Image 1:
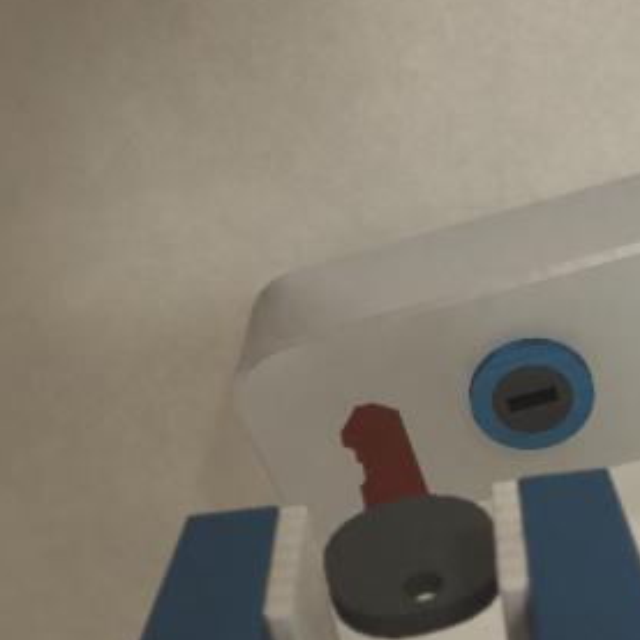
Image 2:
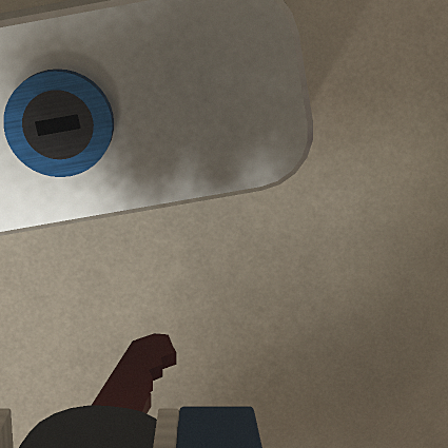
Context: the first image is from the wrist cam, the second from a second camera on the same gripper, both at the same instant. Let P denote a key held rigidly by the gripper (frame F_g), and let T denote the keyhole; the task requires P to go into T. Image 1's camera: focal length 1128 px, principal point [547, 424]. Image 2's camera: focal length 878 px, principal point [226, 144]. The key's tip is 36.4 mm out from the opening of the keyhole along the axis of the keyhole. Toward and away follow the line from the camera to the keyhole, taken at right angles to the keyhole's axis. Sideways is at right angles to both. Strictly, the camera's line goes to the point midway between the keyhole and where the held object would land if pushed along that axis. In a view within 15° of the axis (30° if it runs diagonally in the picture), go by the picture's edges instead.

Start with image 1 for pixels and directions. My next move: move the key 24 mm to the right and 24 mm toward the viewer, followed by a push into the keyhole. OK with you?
Not yet. That move goes the wrong way. Tilt the key's tail end 12 deg to the left and 3 deg away from the viewer, pivoting on its tip. Roll it 10 deg anticlockwise, as seen from its tail end. Shift the key 24 mm to the right and 24 mm away from the viewer. Then guide it straight in.
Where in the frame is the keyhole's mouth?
[532, 399]
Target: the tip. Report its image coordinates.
[365, 411]
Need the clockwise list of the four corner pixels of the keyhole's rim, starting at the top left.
[505, 399], [555, 386], [559, 400], [510, 412]
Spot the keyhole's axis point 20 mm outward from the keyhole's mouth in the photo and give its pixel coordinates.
[543, 474]
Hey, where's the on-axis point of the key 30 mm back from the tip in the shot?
[414, 560]
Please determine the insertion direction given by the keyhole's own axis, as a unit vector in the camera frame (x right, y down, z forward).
[-0.09, -0.58, 0.81]
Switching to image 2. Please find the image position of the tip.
[161, 339]
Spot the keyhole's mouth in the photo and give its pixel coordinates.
[57, 125]
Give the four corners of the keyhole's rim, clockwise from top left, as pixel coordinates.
[34, 121], [77, 113], [80, 128], [38, 136]
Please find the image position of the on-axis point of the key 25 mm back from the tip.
[107, 432]
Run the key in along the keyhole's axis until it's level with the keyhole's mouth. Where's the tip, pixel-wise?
[174, 253]
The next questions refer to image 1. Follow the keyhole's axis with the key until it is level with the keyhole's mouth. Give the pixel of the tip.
[374, 273]
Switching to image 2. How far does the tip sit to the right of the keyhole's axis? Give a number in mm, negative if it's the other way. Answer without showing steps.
30
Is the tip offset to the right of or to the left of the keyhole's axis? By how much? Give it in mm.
right, 30 mm
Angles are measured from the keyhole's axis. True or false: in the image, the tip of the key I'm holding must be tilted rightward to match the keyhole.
False
